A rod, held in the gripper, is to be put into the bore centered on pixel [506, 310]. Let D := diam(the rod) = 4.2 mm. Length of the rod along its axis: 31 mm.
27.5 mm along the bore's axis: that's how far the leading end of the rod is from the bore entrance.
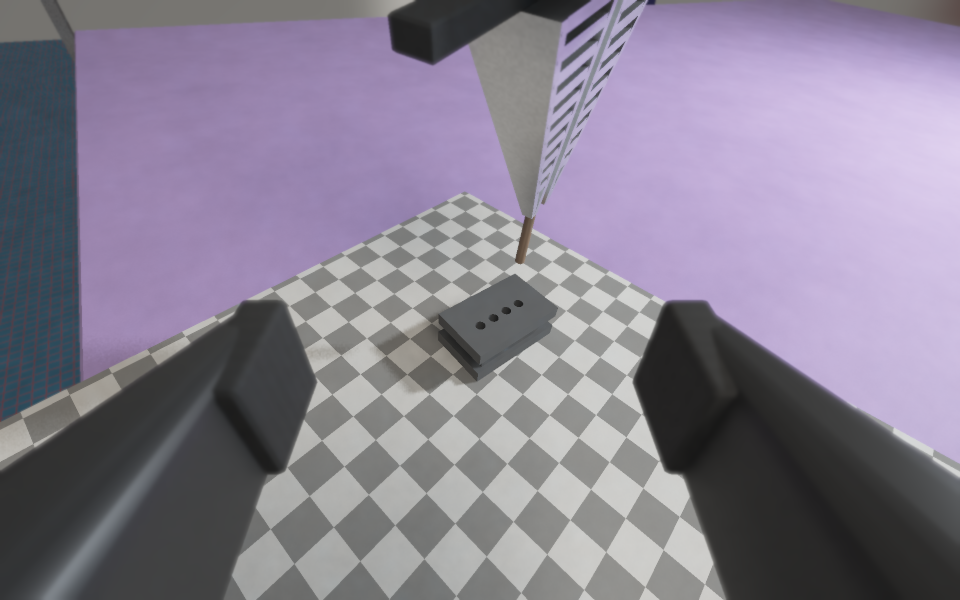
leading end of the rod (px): (519,262)
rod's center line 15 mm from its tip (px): (526,230)
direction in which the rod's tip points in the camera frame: [-0.14, 0.82, 0.56]
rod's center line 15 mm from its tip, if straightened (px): (525,233)
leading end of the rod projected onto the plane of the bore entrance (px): (510,306)
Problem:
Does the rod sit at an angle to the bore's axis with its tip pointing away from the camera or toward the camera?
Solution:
toward
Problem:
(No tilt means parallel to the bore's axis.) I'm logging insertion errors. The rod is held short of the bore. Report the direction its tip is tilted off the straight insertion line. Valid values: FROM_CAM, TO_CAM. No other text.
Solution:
TO_CAM
